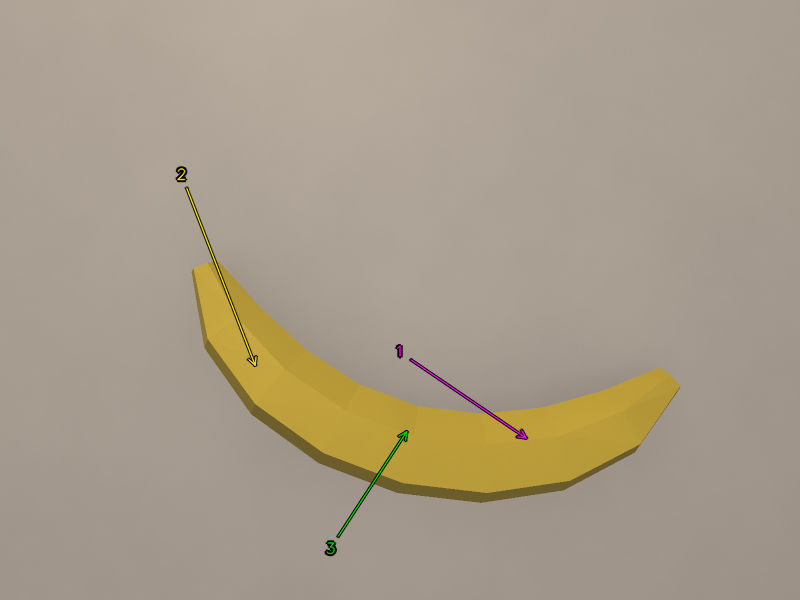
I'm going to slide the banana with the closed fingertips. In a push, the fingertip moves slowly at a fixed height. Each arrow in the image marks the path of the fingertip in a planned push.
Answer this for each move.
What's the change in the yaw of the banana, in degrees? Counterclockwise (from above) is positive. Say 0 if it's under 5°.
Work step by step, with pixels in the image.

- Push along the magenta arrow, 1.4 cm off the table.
Center of mass: (415, 418)
Path: (410, 359) to (526, 437)
Looking along the push, its line passes 1.8 cm left of the center of mass.
Pushing on the left turns it clockwise.
Answer: -10
